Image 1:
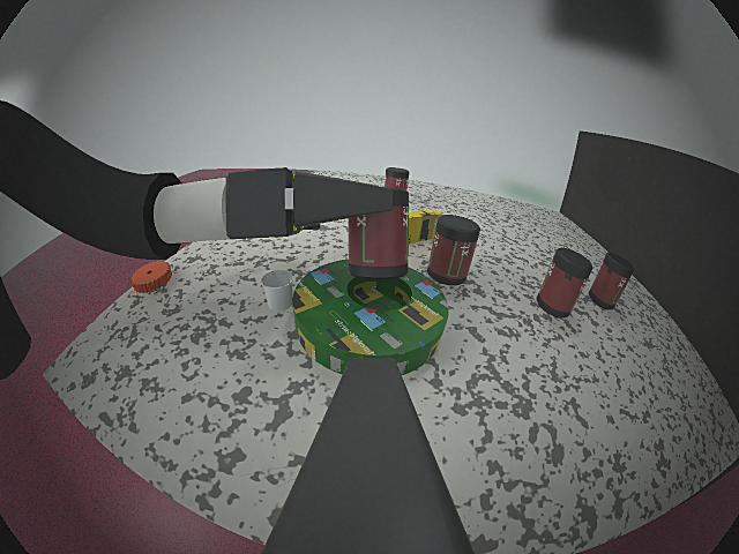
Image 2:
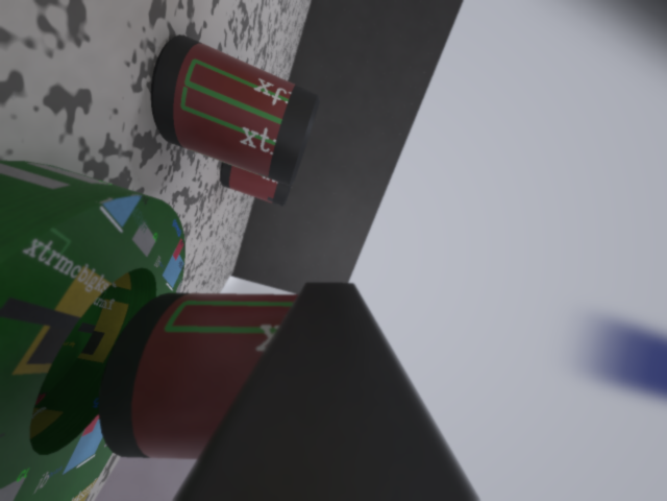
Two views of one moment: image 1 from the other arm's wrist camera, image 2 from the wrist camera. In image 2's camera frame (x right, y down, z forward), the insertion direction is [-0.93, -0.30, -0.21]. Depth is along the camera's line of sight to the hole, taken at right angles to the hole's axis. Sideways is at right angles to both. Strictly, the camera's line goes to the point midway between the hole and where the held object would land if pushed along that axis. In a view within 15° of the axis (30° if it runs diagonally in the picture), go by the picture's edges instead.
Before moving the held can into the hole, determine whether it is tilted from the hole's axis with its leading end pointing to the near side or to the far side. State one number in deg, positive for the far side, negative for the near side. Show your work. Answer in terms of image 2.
If it were straight, the held can would be seen about 78° from end-on
It's seen about 59° from end-on
Its back end leans 78 - 59 = 19° to the near side, so its leading end points to the far side
=> 19

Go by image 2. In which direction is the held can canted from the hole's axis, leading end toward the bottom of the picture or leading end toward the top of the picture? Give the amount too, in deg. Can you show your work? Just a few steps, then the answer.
Leading end at (157, 365)
30 mm back along its center line: (247, 366)
If it were straight, that would be at (247, 382)
The difference has a component of 15.0 px toward the top of the picture
At about 3.34 px/mm, that's 15.0 / 3.34 = 4.5 mm
Its back end leans asin(4.5 / 30) = 9° that way, so its leading end points toward the bottom of the picture
=> 9° down

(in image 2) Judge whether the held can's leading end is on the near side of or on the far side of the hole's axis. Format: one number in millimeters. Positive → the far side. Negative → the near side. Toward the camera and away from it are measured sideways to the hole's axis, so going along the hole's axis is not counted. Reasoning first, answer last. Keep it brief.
Image 2: leading end at (157, 365), hole at (111, 348)
Image 1: leading end at (378, 273), hole at (379, 289)
Let g be the gap along the axis, d the offset away from image 2's camera, and s the offset downward in image 2
s ≈ 2.2 mm
In image 2 it looks 14.0 mm out along the axis: 0.94 g + 0.34 d = 14.0
In image 1 it looks 12.4 mm out along the axis: 0.82 g - 0.42 d - 0.39 s = 12.4
Solving: g = 15.4 mm, d = -1.5 mm
=> -1.5
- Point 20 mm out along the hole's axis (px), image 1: (382, 269)
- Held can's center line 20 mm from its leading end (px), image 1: (378, 249)
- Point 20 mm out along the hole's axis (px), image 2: (175, 361)
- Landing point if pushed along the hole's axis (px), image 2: (105, 355)
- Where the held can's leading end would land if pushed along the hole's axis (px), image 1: (376, 289)
